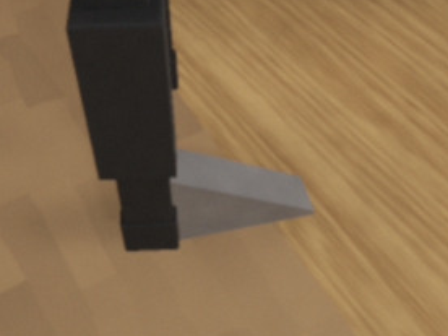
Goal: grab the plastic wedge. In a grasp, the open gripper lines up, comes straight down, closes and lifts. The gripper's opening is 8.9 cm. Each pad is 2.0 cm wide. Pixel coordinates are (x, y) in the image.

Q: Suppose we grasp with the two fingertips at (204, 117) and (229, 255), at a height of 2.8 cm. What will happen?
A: It's held firmly, and lifts cleanly.
